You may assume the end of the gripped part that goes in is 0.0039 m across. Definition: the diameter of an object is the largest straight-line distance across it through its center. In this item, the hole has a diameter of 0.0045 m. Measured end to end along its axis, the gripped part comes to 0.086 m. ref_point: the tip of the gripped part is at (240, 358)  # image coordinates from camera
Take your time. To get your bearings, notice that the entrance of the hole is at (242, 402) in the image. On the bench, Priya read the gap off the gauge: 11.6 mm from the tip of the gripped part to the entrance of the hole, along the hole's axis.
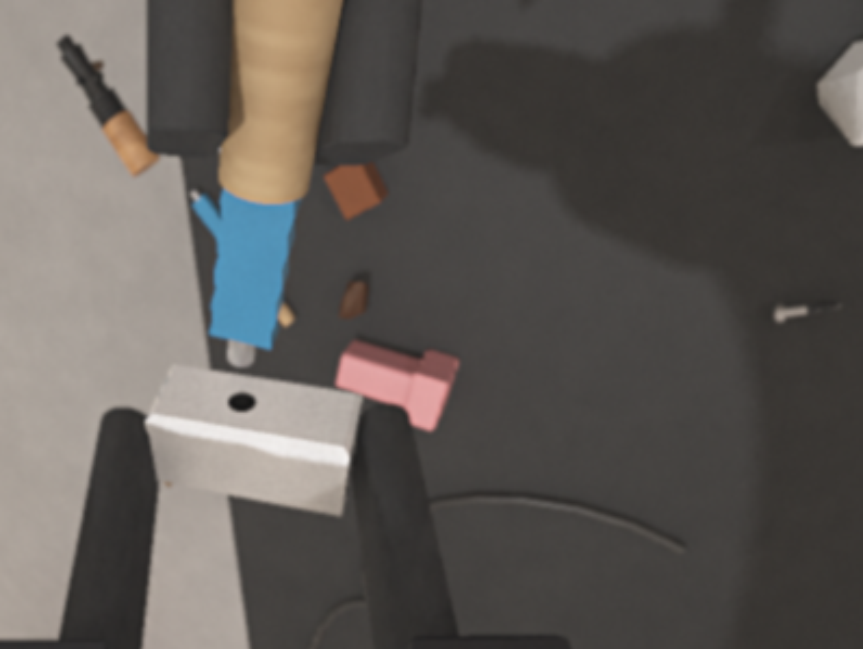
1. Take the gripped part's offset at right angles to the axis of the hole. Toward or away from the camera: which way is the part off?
Toward the camera
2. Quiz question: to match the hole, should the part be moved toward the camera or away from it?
Away from it
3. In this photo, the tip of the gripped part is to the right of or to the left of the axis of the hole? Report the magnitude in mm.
0 mm
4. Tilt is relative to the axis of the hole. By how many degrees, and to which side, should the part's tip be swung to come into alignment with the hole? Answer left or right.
7.5 degrees, right
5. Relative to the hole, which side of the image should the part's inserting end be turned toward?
Right
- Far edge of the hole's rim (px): (241, 392)
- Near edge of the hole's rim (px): (242, 411)
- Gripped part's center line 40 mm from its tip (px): (278, 70)
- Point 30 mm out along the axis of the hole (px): (235, 238)
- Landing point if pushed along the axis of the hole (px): (242, 413)
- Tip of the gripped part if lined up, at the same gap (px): (239, 346)
